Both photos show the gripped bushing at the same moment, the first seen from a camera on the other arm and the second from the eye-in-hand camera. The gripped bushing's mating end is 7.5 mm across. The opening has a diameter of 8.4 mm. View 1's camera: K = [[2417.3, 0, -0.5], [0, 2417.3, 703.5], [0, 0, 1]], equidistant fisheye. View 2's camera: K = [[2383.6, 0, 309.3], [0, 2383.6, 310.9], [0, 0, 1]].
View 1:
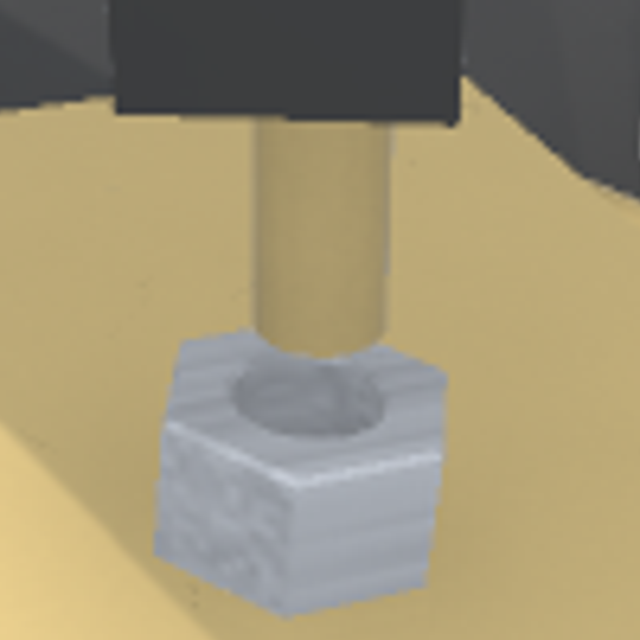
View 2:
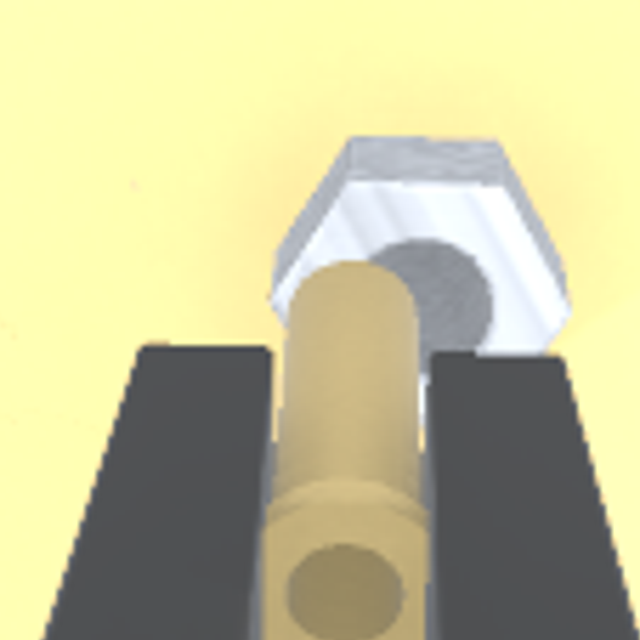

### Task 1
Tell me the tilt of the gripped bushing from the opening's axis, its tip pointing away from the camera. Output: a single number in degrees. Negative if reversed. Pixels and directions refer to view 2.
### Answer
-4

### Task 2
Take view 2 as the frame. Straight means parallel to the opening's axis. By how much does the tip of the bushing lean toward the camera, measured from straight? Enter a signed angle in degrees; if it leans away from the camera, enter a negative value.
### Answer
4°

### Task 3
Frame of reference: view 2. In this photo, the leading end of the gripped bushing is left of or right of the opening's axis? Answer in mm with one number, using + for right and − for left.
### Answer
-4

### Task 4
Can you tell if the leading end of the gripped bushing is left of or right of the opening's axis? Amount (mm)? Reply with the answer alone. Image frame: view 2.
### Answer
left, 4 mm

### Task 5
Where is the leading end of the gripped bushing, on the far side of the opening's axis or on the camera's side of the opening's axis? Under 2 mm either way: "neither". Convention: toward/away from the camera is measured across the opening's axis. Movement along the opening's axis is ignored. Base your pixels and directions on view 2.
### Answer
neither

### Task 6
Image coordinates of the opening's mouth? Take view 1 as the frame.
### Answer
(308, 393)

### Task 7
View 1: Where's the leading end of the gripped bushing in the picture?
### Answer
(320, 322)

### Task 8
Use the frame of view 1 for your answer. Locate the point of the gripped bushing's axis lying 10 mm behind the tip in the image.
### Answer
(322, 164)

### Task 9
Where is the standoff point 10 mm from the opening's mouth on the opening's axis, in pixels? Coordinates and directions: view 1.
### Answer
(324, 235)

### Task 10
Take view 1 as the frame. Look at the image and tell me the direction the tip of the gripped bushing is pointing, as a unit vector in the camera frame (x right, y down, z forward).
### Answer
[0.06, 0.77, 0.64]

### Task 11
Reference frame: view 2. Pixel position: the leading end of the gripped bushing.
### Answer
(352, 319)

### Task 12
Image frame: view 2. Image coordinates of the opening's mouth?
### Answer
(420, 310)

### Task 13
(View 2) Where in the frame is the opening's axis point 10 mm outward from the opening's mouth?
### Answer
(422, 378)

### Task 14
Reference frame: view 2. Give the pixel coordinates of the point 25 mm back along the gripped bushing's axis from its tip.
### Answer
(345, 551)

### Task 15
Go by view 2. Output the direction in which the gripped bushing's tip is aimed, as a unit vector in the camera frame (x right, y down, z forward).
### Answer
[0.03, -0.44, 0.90]

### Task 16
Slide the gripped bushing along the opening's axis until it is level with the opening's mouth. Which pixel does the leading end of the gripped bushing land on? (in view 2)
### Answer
(352, 305)

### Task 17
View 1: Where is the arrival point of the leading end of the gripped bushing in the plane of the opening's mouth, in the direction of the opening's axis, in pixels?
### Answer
(316, 356)
